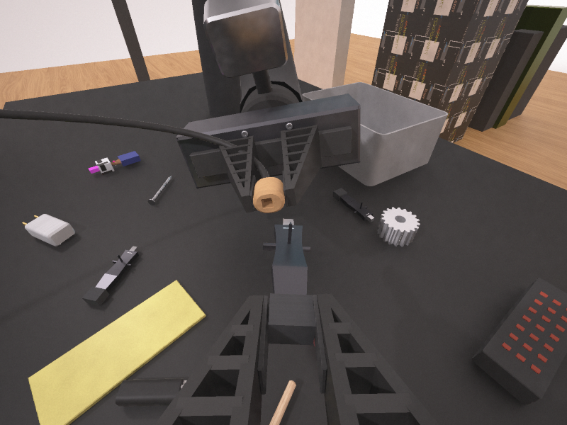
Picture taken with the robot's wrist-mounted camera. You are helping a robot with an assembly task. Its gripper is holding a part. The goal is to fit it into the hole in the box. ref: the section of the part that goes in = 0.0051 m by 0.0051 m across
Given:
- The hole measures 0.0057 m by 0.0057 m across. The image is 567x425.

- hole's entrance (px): (267, 203)
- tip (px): (288, 223)
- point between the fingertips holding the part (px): (290, 306)
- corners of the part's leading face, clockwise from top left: (283, 218), (293, 218), (292, 227), (282, 227)
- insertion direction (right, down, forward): [-0.02, -0.58, 0.82]
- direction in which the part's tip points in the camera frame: [0.00, -0.48, 0.87]
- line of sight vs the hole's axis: 33 degrees
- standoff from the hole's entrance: 15.0 mm
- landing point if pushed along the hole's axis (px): (287, 206)
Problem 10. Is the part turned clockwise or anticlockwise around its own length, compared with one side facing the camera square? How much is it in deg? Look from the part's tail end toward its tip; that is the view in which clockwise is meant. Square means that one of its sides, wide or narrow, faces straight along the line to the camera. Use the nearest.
Can't tell exactly from this view: probably between 14 degrees clockwise and 17 degrees anticlockwise. A closer look or another angle would help.
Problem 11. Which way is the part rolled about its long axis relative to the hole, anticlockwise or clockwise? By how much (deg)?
Hard to tell from this view: somewhere between 17 degrees clockwise and 13 degrees anticlockwise. I'd look again from closer, or from another side.
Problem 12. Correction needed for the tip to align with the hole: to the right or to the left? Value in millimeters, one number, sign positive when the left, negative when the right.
10.8
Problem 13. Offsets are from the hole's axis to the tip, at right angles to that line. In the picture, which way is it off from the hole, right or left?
right
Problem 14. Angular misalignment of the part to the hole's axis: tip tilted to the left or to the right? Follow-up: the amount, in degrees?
1 degree right
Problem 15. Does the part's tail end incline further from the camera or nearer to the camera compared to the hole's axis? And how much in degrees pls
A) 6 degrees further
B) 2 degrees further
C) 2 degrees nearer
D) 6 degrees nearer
D
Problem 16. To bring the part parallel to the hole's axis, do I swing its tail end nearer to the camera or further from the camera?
further
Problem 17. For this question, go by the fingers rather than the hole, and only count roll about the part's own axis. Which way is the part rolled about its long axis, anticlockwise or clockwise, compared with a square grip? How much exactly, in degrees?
Hard to tell from this view: somewhere between 20 degrees clockwise and 10 degrees anticlockwise. A closer look or another angle would help.
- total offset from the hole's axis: 11.0 mm
